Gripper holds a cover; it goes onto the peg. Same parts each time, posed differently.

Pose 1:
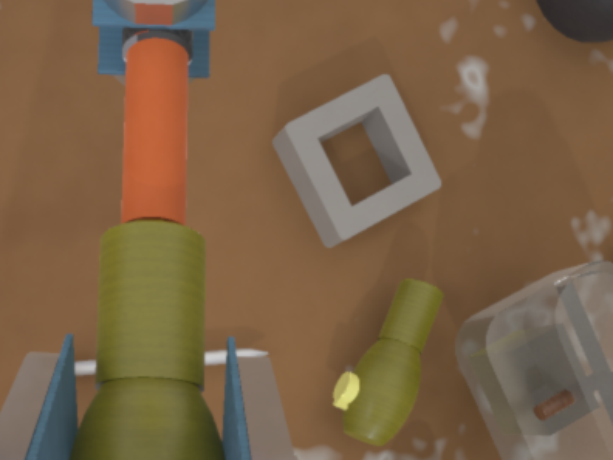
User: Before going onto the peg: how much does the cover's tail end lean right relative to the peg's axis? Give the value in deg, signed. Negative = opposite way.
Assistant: 0.0

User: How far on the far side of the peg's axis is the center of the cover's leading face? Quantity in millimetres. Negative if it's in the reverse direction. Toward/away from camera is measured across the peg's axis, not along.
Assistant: 0
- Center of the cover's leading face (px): (153,241)
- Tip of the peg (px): (153,230)
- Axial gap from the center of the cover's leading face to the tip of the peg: 2 mm

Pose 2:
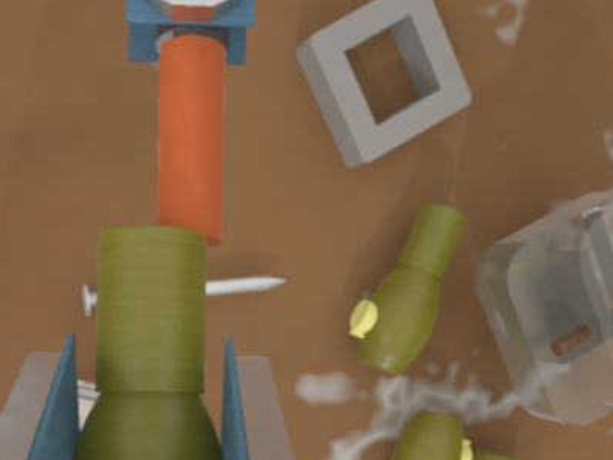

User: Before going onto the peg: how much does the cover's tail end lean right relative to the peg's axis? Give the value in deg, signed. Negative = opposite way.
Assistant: 0.0

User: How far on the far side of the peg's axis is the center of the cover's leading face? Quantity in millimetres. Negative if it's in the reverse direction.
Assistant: -3
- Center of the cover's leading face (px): (152,237)
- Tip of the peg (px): (189,241)
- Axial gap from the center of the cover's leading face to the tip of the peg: 0 mm

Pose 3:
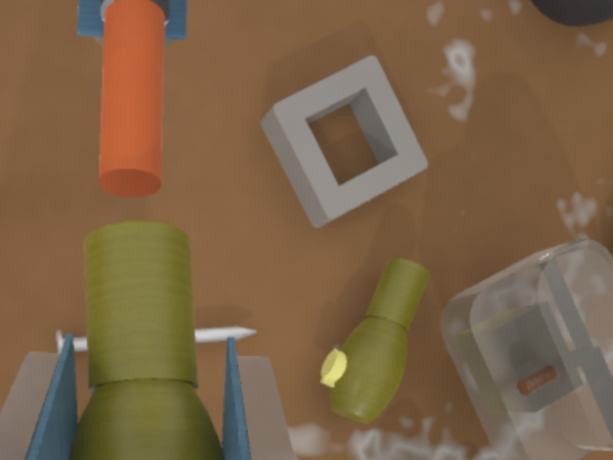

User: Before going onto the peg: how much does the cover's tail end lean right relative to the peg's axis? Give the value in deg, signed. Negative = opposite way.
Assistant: 3.8

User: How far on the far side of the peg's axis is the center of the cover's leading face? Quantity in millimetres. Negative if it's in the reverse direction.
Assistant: -2
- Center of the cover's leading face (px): (137,240)
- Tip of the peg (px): (130,183)
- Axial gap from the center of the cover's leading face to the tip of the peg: 9 mm

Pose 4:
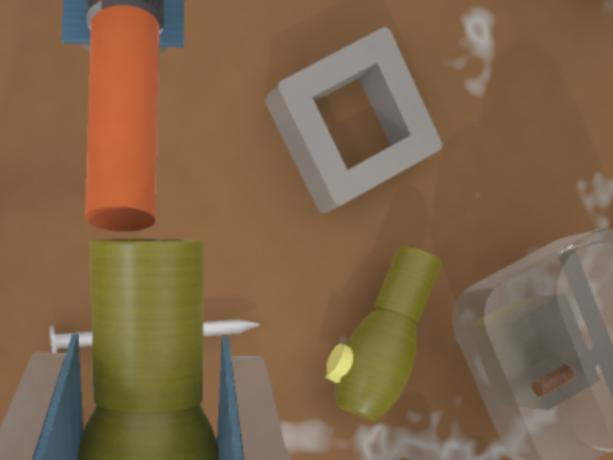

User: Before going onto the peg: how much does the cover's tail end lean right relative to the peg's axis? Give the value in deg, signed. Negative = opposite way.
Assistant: 2.1

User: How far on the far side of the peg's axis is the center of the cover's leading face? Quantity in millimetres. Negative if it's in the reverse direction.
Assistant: 0
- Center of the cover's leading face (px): (147,240)
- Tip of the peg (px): (120,219)
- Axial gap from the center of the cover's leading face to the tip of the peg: 2 mm

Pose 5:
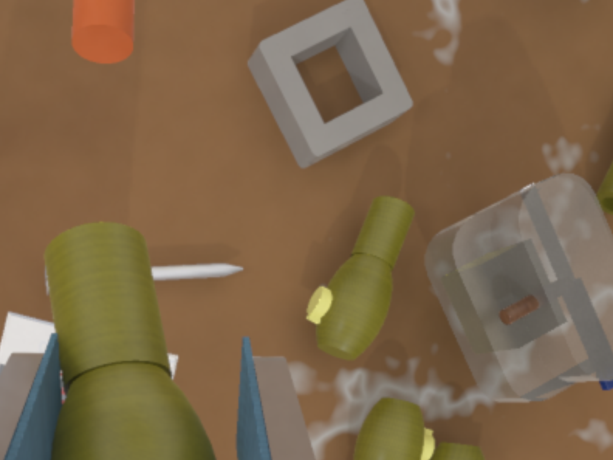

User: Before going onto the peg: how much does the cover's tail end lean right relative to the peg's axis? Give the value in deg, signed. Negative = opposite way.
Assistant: 10.1

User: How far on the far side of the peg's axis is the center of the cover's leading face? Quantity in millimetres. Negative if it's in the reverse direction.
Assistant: 2
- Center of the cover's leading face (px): (95,250)
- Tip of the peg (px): (102,44)
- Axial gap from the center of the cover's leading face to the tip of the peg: 29 mm

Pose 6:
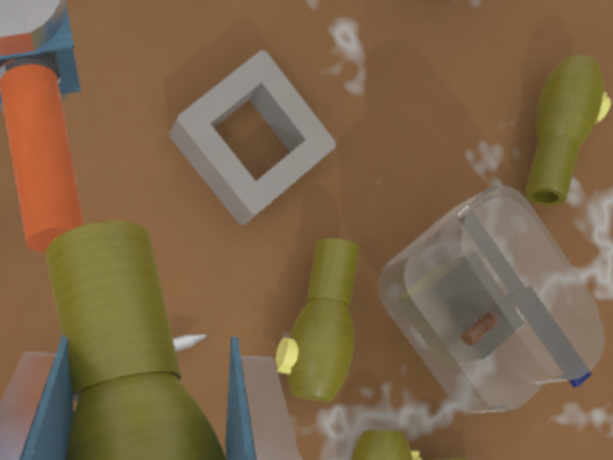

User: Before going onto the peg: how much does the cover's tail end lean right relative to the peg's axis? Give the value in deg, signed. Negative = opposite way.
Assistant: 1.2

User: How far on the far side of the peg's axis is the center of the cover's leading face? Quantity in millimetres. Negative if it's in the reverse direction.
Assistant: -8
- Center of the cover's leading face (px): (97,244)
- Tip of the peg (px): (56,240)
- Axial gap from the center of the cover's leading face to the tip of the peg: 5 mm

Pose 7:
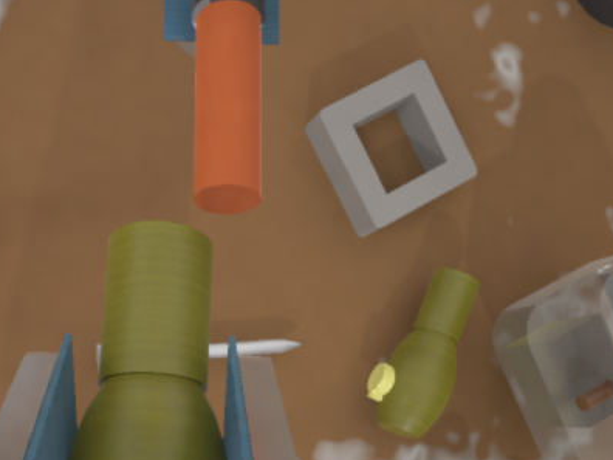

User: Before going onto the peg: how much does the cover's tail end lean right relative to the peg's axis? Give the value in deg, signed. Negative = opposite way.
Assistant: -1.8

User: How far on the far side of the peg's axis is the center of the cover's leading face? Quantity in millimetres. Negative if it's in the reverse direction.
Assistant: 6
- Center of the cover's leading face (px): (161,244)
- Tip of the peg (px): (227,200)
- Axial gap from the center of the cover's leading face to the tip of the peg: 3 mm
